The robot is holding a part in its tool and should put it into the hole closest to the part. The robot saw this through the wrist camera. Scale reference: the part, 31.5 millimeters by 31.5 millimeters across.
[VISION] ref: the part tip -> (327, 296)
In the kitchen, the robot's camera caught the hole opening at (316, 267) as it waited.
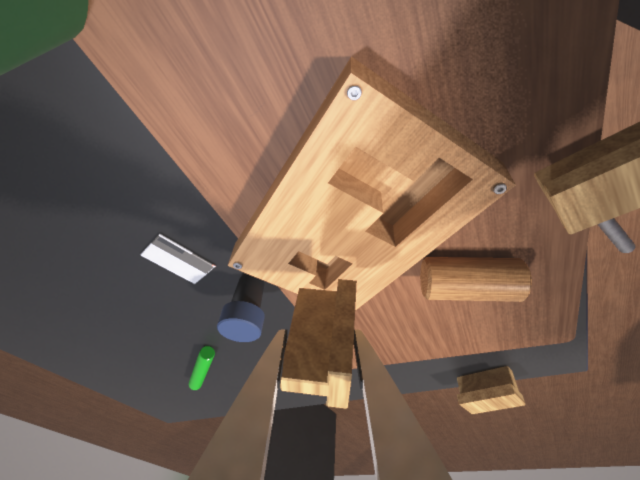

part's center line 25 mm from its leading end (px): (321, 333)
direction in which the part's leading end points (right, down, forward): [0.12, -0.64, 0.76]
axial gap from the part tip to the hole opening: 33 mm
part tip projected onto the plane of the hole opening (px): (329, 253)
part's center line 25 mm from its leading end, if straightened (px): (324, 335)
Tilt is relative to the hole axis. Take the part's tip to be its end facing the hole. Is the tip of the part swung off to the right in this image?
Yes.
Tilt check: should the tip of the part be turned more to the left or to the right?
left
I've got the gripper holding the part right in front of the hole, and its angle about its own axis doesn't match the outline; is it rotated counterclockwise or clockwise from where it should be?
It's rotated 31° counterclockwise from where it should be.
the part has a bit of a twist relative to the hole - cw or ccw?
ccw
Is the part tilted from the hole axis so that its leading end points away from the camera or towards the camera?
away
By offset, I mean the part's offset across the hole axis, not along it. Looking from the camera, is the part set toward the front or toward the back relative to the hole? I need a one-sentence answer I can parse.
It is set toward the front.
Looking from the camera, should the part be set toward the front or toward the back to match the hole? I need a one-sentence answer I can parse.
It should be set toward the back.
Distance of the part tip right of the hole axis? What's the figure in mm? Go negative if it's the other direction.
8
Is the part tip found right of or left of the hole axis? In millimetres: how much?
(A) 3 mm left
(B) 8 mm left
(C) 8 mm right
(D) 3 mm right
C
